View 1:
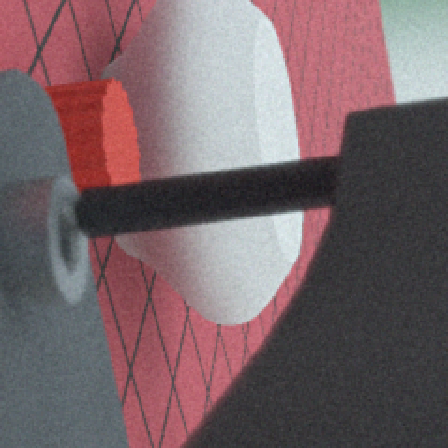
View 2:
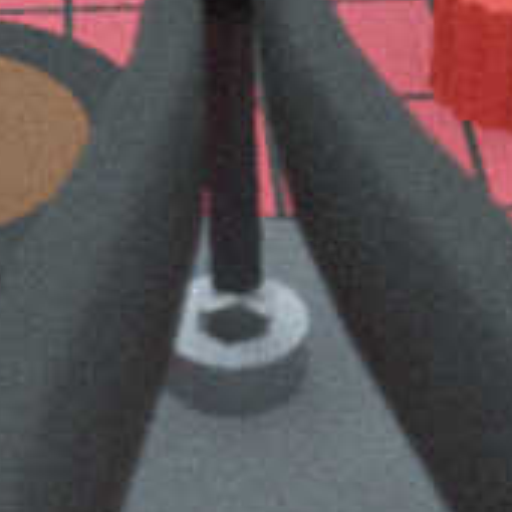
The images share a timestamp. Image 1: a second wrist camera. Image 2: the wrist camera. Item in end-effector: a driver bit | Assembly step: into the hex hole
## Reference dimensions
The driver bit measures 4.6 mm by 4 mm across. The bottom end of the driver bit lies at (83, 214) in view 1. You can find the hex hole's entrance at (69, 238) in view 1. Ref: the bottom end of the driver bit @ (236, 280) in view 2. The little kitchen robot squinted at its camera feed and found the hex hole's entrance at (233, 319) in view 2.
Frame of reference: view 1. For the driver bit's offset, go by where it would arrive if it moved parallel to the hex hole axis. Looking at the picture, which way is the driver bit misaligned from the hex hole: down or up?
Up

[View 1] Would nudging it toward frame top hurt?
Yes

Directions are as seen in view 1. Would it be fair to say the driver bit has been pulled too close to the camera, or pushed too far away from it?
pushed

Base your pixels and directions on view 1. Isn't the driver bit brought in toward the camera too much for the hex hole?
No

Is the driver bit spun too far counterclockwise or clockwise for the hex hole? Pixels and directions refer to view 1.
Counterclockwise

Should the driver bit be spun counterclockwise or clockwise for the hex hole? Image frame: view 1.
Clockwise

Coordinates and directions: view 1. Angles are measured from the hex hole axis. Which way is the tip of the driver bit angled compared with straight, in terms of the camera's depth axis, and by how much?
Away from the camera, 4°

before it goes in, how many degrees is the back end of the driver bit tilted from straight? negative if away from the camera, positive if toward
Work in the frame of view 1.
+4°
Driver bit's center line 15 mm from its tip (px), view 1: (245, 192)
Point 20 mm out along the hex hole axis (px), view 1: (295, 209)
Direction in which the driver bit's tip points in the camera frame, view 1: [-0.99, 0.14, 0.09]
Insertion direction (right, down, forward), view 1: [-0.99, 0.13, 0.03]
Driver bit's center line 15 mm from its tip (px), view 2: (229, 123)
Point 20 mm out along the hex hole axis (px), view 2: (233, 95)
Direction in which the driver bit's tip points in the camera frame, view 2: [0.03, 0.83, 0.56]
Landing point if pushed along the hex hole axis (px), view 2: (236, 283)
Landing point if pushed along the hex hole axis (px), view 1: (80, 214)
